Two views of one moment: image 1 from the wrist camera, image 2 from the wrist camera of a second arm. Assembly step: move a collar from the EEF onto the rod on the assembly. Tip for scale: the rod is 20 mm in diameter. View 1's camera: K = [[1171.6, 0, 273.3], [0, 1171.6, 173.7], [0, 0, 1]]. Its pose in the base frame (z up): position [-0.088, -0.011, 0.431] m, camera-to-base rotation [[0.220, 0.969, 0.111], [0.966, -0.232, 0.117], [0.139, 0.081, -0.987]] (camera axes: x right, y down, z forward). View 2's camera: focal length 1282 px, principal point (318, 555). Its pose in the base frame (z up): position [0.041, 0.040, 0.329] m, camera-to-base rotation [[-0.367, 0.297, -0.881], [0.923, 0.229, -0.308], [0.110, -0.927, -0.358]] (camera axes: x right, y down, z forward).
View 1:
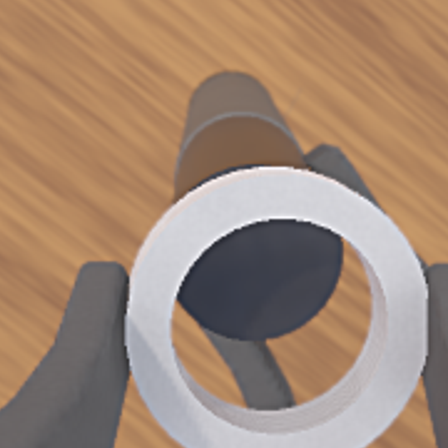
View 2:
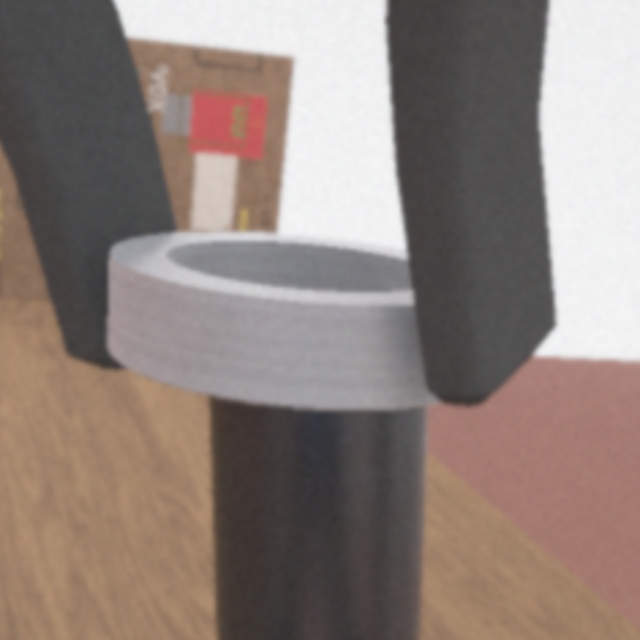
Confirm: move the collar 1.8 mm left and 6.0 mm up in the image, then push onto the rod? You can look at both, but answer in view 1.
No. Tilt the collar's rear end 4° left and 2° down in the image, pivoting on its leading end. Then make that move, and push it straight on.
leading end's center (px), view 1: (271, 310)
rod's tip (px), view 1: (253, 254)
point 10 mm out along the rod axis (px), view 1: (257, 275)
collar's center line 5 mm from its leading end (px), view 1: (277, 320)
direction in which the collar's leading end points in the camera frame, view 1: [-0.13, -0.11, 0.99]
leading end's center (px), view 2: (296, 358)
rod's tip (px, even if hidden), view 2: (318, 360)
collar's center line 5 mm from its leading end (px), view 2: (301, 299)
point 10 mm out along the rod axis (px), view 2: (318, 246)
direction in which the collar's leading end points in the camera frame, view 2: [-0.09, 0.92, 0.38]
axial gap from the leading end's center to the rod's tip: 1.5 mm
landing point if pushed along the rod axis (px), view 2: (296, 375)
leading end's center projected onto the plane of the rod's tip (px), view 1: (270, 306)
